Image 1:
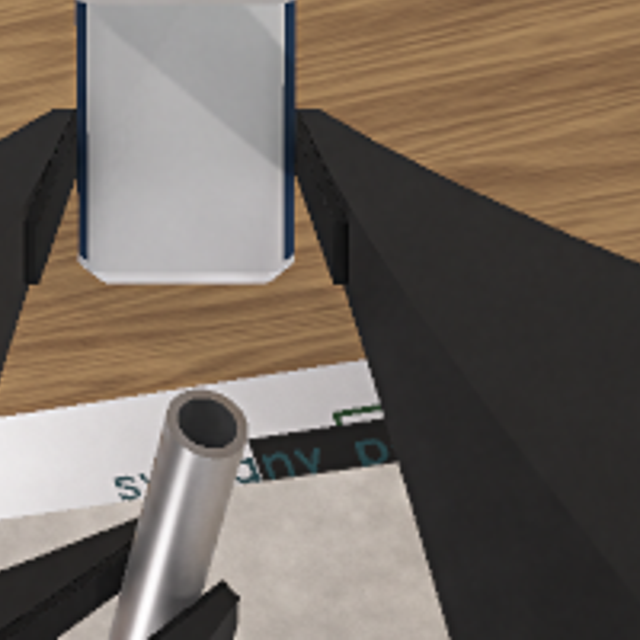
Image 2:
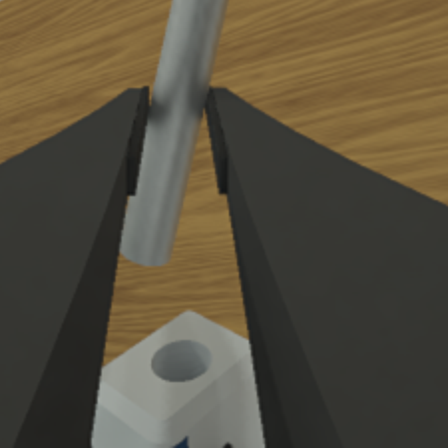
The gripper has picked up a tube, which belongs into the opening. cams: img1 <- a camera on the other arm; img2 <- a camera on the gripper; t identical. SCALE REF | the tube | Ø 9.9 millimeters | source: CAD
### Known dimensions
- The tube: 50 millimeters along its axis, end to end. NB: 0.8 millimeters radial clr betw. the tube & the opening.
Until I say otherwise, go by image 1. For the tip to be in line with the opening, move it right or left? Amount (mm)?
3.4 mm left
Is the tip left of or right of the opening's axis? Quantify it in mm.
3.4 mm right
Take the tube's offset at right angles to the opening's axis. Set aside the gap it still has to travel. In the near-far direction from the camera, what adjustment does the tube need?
Move it farther from the camera.
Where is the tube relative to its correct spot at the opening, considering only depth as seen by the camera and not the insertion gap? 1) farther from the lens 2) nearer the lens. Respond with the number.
2
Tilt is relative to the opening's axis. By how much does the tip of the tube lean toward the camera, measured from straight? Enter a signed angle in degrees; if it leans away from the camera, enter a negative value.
13°
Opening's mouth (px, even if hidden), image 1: (178, 231)
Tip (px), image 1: (207, 422)
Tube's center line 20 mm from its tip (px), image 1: (173, 547)
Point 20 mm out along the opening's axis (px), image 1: (178, 392)
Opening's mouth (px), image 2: (181, 360)
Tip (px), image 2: (145, 251)
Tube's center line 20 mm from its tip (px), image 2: (168, 147)
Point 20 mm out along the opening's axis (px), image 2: (171, 257)
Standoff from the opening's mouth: 21.7 mm
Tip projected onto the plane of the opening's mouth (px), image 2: (155, 362)
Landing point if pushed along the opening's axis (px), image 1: (207, 244)
